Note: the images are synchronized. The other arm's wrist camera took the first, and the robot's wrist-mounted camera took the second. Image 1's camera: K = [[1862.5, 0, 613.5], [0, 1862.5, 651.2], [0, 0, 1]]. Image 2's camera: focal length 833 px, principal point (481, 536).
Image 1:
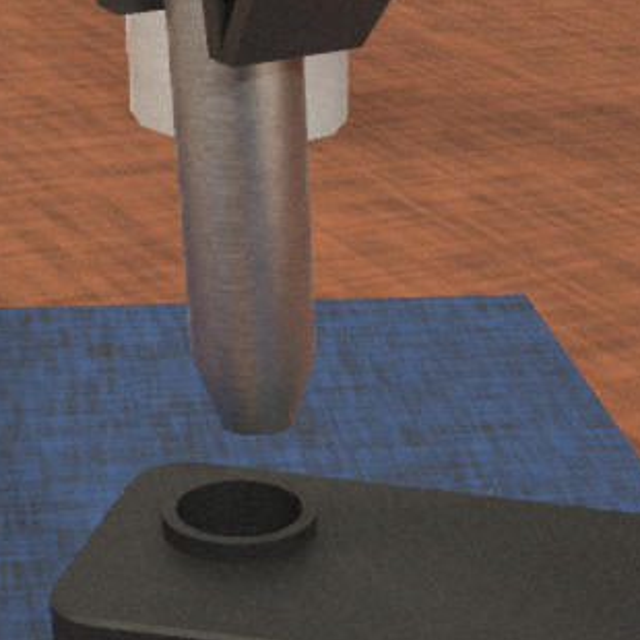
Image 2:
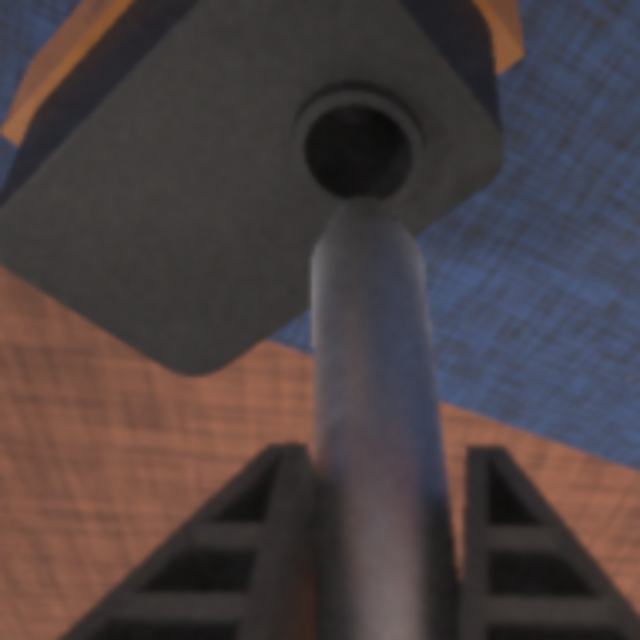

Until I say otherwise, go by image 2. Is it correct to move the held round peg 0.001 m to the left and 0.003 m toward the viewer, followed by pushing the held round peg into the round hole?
No. Swing the held round peg's tail end 3.8° to the left, pivoting on its leading end. Then make that move, and push it straight in.
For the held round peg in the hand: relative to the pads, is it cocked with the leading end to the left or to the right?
left
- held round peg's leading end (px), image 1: (257, 421)
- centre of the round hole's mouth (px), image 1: (239, 507)
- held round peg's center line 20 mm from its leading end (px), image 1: (247, 244)
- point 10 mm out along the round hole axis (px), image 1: (237, 426)
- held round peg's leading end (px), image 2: (365, 224)
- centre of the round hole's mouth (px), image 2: (358, 156)
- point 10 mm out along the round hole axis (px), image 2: (356, 205)
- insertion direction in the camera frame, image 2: [-0.05, -0.85, 0.53]
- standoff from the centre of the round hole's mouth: 0.009 m
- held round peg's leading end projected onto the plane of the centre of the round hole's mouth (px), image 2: (367, 179)
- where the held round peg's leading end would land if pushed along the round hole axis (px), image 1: (259, 497)
